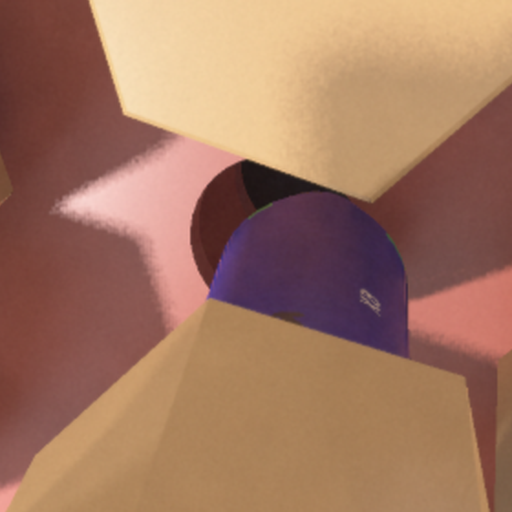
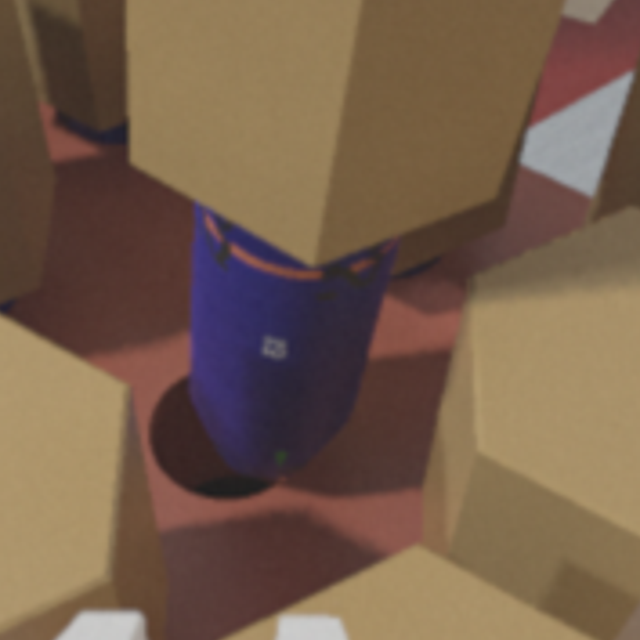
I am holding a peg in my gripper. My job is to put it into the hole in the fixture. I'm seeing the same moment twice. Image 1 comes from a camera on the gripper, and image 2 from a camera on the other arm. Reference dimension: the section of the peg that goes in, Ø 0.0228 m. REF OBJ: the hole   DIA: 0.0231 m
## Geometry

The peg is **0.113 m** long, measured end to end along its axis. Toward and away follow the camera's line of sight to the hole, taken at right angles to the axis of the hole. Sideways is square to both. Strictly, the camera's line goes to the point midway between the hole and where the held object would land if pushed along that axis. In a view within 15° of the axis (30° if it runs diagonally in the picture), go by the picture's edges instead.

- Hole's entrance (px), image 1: [276, 244]
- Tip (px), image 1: [318, 251]
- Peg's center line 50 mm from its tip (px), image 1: [290, 432]
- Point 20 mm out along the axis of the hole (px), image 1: [248, 301]
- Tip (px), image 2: [266, 430]
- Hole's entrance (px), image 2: [227, 430]
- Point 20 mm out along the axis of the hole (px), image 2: [222, 353]
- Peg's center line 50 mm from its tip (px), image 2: [301, 206]
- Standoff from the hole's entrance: 2.3 mm
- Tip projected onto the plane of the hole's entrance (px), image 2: [266, 439]
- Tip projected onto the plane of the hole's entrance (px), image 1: [320, 245]
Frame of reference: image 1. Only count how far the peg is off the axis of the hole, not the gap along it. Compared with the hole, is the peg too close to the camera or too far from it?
Too close
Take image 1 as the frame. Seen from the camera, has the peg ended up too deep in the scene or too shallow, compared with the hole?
Too shallow
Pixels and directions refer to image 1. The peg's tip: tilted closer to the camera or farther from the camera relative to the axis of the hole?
Farther
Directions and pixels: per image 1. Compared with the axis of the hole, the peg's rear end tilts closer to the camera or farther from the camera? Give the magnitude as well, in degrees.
Closer, 2°
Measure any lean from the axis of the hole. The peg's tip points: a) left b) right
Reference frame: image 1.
a
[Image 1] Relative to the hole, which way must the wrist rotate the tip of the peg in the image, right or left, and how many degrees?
Right, 4 degrees
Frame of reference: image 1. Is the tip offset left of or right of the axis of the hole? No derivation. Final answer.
Right
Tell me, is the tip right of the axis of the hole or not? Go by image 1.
Yes
